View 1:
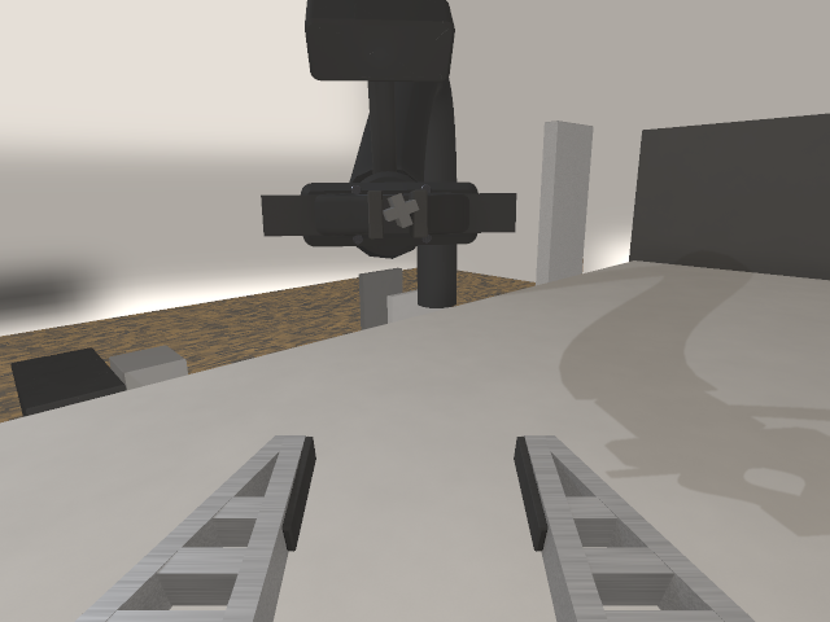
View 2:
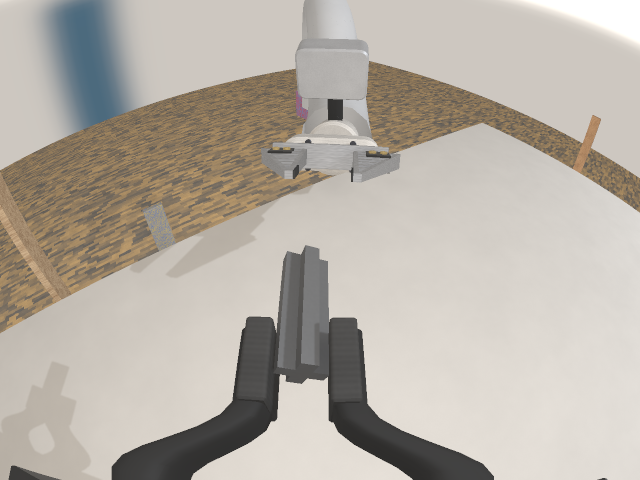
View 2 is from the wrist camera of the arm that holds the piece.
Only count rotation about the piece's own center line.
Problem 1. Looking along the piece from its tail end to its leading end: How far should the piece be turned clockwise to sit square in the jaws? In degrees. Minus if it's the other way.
-20.3
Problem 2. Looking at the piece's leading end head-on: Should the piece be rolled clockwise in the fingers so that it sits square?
yes
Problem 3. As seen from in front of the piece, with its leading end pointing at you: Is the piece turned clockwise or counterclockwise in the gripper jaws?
counterclockwise
